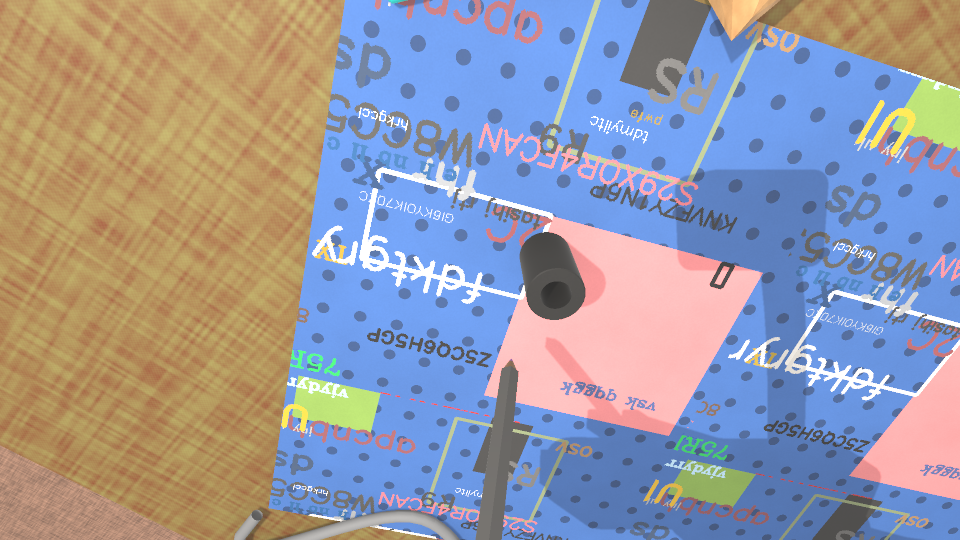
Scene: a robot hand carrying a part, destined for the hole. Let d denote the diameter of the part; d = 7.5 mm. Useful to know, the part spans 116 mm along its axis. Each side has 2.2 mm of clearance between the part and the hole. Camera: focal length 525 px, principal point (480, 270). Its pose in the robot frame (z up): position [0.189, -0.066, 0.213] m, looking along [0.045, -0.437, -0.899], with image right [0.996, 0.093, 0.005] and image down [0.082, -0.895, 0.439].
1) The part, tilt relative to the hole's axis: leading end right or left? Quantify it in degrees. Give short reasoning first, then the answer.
Leading end at (511, 359)
50 mm back along its center line: (499, 455)
If it were straight, that would be at (520, 456)
The difference has a component of 21.3 px left
At about 3.27 px/mm, that's 21.3 / 3.27 = 6.5 mm
Its tail end leans asin(6.5 / 50) = 7° that way, so its leading end points right
So: Right, 7°
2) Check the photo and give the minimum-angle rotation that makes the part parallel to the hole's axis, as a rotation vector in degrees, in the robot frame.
[-1, 8, 0]
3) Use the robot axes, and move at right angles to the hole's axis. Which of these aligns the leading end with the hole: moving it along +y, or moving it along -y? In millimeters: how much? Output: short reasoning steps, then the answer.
Move right ≈ 21.4 mm, along [0.96, 0.28, 0.00]
Move farther from the camera ≈ -20.5 mm, along [0.28, -0.96, 0.00]
y: 21.4 × 0.28 + -20.5 × -0.96 = 25.7 mm
So: +y, 25.7 mm
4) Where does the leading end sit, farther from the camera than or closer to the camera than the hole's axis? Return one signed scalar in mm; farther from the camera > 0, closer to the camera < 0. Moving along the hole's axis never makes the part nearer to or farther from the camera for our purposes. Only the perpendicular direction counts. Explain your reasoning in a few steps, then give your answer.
Leading end at (511, 359), hole at (556, 295)
Gap along the axis ≈ 7.8 mm
Pushed straight in, it lands at (510, 348)
Its miss has a component of 44.4 px farther from the camera
Scale that way ≈ 2.17 px/mm
Offset = 44.4 / 2.17 = 20.5 mm
So: 20.5
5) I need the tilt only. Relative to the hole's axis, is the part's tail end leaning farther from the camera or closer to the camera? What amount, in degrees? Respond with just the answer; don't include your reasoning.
Closer, 2°
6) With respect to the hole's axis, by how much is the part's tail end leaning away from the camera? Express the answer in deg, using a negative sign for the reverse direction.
-2
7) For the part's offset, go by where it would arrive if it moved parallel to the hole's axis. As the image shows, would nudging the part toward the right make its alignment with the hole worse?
No
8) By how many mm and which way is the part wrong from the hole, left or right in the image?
21.4 mm left
